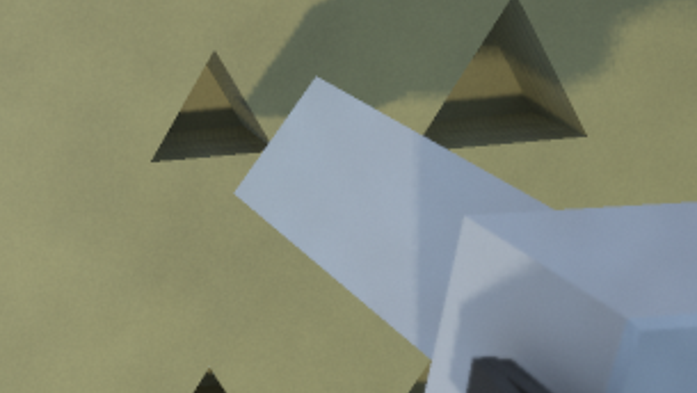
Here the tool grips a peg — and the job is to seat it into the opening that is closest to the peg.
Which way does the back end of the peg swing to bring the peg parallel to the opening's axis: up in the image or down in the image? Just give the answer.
up

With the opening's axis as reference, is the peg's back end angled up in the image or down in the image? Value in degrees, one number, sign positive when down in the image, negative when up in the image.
4

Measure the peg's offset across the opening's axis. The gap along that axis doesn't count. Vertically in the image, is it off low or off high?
High

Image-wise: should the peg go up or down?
Down

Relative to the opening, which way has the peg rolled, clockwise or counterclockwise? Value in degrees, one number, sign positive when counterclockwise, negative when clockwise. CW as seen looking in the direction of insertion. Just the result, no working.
-5

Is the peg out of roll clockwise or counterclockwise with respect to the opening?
clockwise

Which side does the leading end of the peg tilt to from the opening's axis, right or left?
left

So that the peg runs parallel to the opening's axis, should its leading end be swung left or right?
right

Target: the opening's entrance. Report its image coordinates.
[213, 121]

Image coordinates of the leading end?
[303, 152]

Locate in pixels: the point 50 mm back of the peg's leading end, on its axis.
[472, 269]

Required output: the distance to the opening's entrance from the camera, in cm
25.8 cm

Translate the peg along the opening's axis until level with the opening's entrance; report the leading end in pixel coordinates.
[254, 116]

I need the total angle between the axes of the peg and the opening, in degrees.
8 degrees
